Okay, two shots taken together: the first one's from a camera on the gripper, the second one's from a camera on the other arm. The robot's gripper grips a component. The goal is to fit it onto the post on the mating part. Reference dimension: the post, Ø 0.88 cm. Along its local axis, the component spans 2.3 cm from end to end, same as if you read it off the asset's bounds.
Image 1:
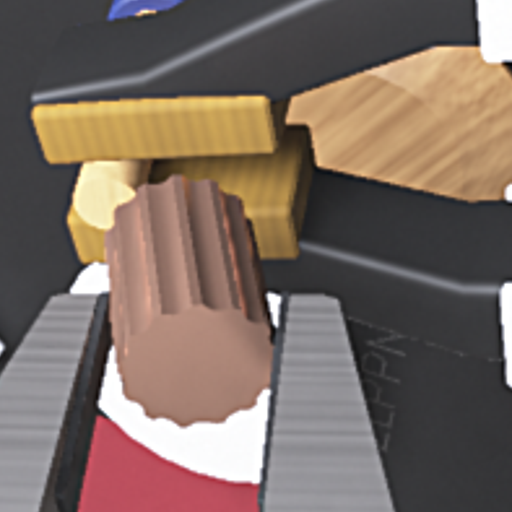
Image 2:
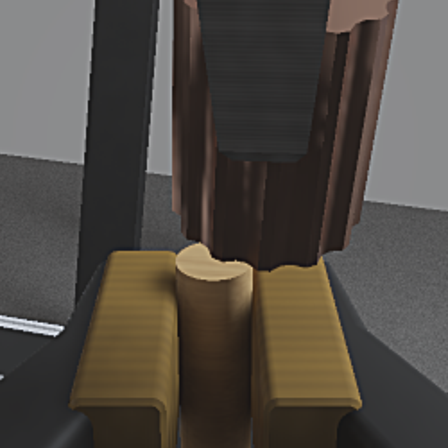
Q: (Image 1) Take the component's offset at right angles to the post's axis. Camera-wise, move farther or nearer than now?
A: Farther
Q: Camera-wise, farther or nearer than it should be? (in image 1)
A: Nearer
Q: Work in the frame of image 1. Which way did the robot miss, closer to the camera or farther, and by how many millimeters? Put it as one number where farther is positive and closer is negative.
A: -9.5 mm
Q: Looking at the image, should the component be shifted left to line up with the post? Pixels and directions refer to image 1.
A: Yes
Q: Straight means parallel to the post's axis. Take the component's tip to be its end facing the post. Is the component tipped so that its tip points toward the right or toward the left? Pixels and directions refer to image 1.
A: Its tip points toward the left.
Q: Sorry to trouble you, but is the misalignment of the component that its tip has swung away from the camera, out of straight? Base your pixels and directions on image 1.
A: Yes
